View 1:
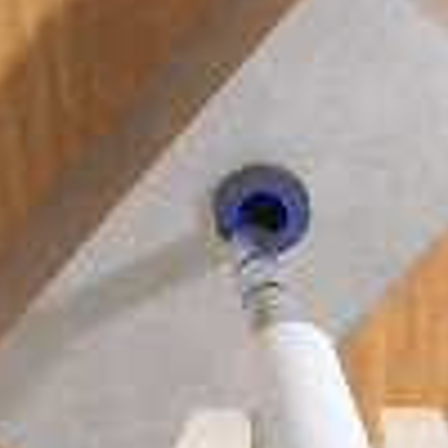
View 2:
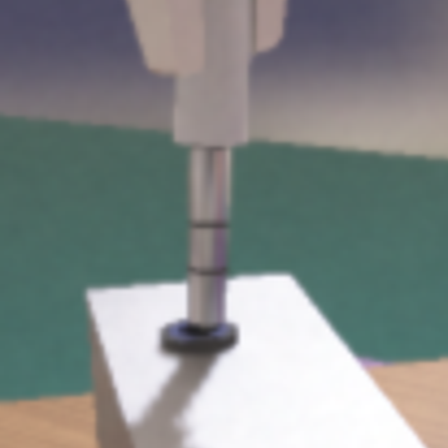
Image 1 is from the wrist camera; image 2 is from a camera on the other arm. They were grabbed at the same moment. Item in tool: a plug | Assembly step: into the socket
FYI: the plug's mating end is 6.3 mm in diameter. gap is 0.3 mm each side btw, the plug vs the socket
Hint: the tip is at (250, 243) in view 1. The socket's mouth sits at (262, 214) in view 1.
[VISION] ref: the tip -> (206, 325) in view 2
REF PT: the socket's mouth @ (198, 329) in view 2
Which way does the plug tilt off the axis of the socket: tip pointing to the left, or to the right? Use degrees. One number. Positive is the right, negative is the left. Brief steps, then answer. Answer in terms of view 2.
Tip at (206, 325)
50 mm back along its center line: (213, 13)
If it were straight, that would be at (193, 15)
The difference has a component of 20.3 px to the right
At about 6.55 px/mm, that's 20.3 / 6.55 = 3.1 mm
Its tail end leans asin(3.1 / 50) = 4° that way, so its tip points to the left
So: -4
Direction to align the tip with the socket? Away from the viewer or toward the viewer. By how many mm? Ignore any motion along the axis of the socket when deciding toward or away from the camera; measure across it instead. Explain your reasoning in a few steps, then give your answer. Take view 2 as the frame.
View 2: tip at (206, 325), socket at (198, 329)
View 1: tip at (250, 243), socket at (262, 214)
Let g be the gap along the axis, d the offset away from view 2's camera, and s the offset to the right in view 2
s ≈ 1.3 mm
In view 2 it looks 0.6 mm out along the axis: 0.95 g + 0.31 d = 0.6
In view 1 it looks -2.0 mm across the axis (right is positive): 0.8 d + 0.6 s = -2.0
Solving: g = 1.8 mm, d = -3.5 mm
So: 3.5 mm away
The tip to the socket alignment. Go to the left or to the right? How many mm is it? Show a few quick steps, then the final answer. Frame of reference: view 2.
Tip at (206, 325), socket at (198, 329)
Gap along the axis ≈ 1.8 mm
Pushed straight in, it lands at (207, 336)
Its miss has a component of 8.2 px to the right
Scale that way ≈ 6.18 px/mm
Offset = 8.2 / 6.18 = 1.3 mm
So: 1.3 mm left
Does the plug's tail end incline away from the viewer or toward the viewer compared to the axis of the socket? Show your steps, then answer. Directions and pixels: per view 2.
If it were straight, the plug would be seen about 72° from end-on
It's seen about 76° from end-on
Its tail end leans 76 - 72 = 4° away from the viewer, so its tip points toward the viewer
So: Away
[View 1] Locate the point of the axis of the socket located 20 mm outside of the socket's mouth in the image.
(270, 289)
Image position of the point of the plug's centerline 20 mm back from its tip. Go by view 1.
(272, 319)
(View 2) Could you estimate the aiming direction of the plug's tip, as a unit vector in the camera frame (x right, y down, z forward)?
[-0.04, 0.98, 0.20]
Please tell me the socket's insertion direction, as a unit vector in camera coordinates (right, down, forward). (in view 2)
[0.02, 0.96, 0.28]
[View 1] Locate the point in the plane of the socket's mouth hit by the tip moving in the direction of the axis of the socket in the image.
(249, 237)
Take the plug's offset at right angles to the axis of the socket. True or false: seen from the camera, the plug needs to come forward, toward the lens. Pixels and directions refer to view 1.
True
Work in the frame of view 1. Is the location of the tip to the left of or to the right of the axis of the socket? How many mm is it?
2.0 mm left
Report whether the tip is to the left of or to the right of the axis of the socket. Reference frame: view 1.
Left
